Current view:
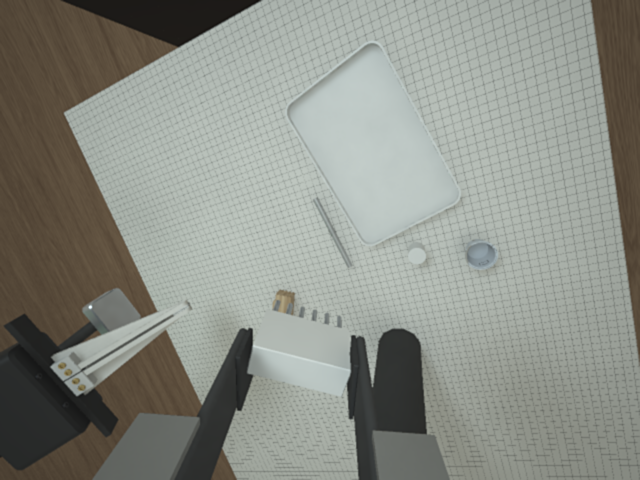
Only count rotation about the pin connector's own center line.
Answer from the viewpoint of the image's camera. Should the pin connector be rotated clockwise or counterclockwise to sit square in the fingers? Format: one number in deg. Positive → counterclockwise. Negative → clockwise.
12
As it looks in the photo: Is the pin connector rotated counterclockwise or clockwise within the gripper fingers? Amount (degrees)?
12° clockwise
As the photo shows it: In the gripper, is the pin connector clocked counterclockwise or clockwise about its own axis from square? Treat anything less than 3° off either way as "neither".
clockwise
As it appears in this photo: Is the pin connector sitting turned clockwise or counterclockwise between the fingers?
clockwise
